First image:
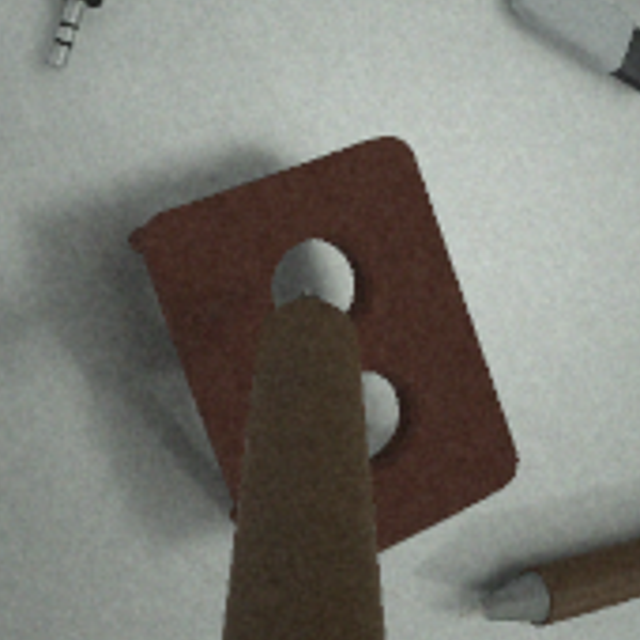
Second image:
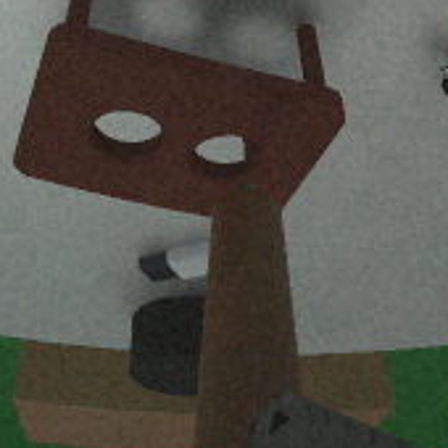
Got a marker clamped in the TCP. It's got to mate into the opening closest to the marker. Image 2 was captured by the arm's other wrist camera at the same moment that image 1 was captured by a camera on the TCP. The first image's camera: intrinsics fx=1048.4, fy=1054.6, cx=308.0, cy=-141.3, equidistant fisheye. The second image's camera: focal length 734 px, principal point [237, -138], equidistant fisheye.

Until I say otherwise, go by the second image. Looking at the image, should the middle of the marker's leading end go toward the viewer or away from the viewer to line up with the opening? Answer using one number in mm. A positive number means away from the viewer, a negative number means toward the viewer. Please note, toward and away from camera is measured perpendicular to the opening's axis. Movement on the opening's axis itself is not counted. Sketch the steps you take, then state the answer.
The second image: leading end at [246, 182], opening at [228, 161]
The first image: leading end at [308, 294], opening at [321, 288]
Let g be the gap along the axis, d the offset away from the second image's camera, and s the offset to the right in the second image
s ≈ 3.9 mm
In the second image it looks 5.0 mm out along the axis: 0.79 g + 0.62 d - 0.01 s = 5.0
In the first image it looks 1.2 mm across the axis (down is positive): -0.78 d - 0.63 s = 1.2
Solving: g = 10.1 mm, d = -4.7 mm
=> 4.7
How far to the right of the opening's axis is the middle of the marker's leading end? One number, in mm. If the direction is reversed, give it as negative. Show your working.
Leading end at [246, 182], opening at [228, 161]
Gap along the axis ≈ 10.2 mm
Pushed straight in, it lands at [244, 148]
Its miss has a component of 16.8 px to the right
Scale that way ≈ 4.29 px/mm
Offset = 16.8 / 4.29 = 3.9 mm
=> 3.9
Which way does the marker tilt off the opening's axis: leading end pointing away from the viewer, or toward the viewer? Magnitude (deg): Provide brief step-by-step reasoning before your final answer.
If it were straight, the marker would be seen about 53° from end-on
It's seen about 25° from end-on
Its rear end leans 53 - 25 = 28° toward the viewer, so its leading end points away from the viewer
=> away, 28 deg
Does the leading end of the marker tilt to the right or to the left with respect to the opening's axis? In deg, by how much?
right, 2 deg
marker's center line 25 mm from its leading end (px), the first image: [307, 367]
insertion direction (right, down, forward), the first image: [-0.35, 0.33, 0.88]
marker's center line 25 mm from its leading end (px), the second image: [247, 235]
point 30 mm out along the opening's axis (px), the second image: [232, 269]
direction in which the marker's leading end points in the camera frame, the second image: [0.00, 0.00, 1.00]
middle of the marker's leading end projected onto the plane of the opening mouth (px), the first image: [286, 291]
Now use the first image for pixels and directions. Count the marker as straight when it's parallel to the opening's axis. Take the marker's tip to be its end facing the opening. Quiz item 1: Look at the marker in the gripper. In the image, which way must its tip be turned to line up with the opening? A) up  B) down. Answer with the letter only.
B
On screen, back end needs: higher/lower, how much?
Higher, 23°
